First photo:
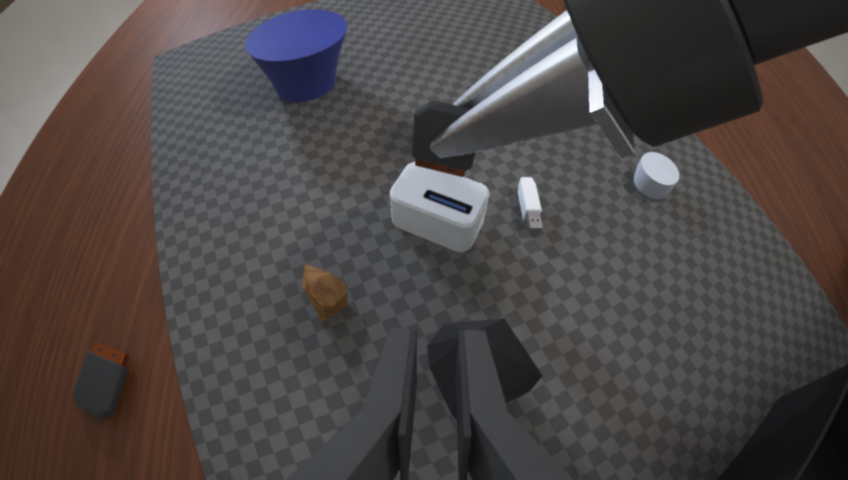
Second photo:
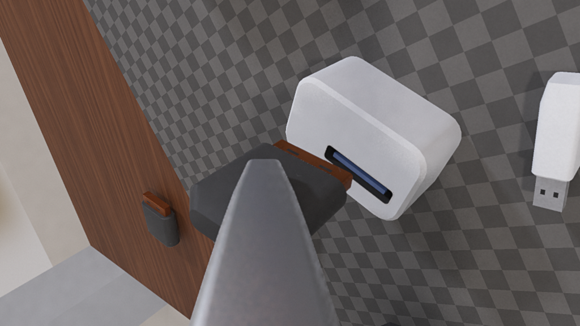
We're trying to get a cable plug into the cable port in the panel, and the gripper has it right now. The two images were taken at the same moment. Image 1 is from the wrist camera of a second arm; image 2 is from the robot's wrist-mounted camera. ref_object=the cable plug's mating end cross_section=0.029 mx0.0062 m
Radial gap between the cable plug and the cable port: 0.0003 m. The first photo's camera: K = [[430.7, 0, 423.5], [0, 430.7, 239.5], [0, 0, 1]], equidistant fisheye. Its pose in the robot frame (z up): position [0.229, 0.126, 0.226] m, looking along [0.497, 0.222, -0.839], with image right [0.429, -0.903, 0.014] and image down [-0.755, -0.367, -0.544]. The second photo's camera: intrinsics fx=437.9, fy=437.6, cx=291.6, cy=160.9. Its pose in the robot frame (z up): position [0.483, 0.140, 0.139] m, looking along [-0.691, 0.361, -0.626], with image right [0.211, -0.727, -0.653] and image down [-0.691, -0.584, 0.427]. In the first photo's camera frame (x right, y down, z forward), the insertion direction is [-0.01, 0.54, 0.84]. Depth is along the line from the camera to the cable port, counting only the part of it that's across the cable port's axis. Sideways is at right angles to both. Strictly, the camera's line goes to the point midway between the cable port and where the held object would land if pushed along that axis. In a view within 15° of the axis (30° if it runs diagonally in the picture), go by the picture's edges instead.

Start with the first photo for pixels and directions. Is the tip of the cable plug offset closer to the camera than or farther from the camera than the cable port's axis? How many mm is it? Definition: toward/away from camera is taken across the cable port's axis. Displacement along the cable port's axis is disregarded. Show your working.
The first photo: tip at (440, 168), cable port at (447, 201)
The second photo: tip at (314, 162), cable port at (357, 174)
Let g be the gap along the axis, d the offset away from the first photo's camera, and s the offset to the right in the first photo
s ≈ -5.9 mm
In the first photo it looks 18.7 mm out along the axis: 0.62 g + 0.79 d + 0.01 s = 18.7
In the second photo it looks 8.5 mm out along the axis: 0.71 g - 0.54 d - 0.45 s = 8.5
Solving: g = 16.5 mm, d = 10.8 mm
=> Farther, 10.8 mm
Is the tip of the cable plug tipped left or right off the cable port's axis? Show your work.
Tip at (440, 168)
30 mm back along its center line: (446, 128)
If it were straight, that would be at (442, 129)
The difference has a component of 3.8 px right
At about 1.93 px/mm, that's 3.8 / 1.93 = 2.0 mm
Its rear end leans asin(2.0 / 30) = 4° that way, so its tip points left
=> Left
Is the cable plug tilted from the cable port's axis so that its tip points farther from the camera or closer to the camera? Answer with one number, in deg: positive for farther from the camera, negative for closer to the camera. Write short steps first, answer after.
If it were straight, the cable plug would be seen about 43° from end-on
It's seen about 44° from end-on
Its rear end leans 44 - 43 = 1° farther from the camera, so its tip points closer to the camera
=> -1
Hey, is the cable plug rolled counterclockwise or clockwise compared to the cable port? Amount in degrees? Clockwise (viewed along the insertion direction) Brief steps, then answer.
Across its tip, its midline runs from (415, 162) to (465, 174)
Matched to the cable port, that would run from (417, 159) to (463, 177)
So it's rolled about 11° counterclockwise
=> Counterclockwise, 11°
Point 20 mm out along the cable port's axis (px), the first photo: (449, 179)
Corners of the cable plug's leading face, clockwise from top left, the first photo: (417, 158), (466, 170), (464, 178), (414, 166)
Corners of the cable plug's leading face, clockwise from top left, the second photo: (280, 137), (354, 174), (350, 189), (279, 152)
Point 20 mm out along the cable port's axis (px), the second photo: (322, 201)
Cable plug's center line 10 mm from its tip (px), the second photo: (296, 176)
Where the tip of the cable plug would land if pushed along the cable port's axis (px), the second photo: (343, 142)
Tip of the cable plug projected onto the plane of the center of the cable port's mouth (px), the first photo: (439, 186)
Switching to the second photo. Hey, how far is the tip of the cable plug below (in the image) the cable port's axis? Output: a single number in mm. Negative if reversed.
-11.7
